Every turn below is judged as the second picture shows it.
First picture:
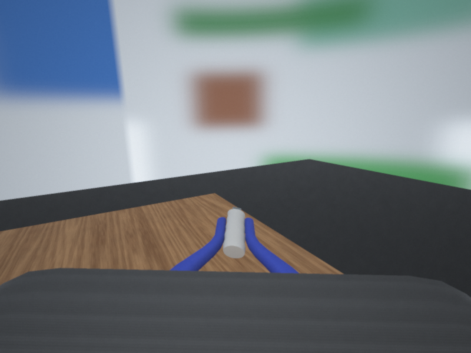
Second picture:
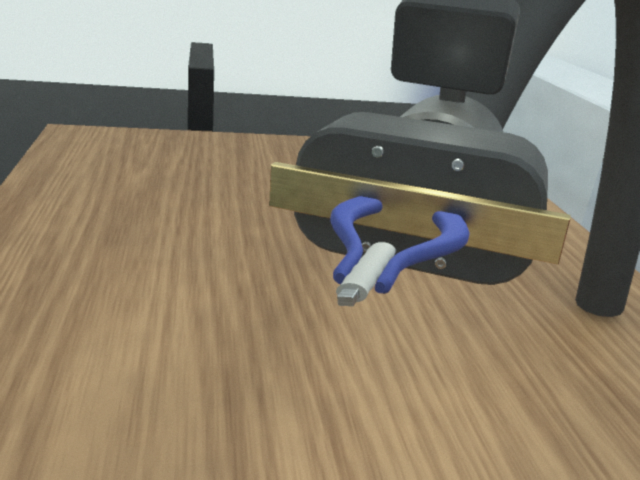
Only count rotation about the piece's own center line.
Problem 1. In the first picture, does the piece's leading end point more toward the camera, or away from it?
Away
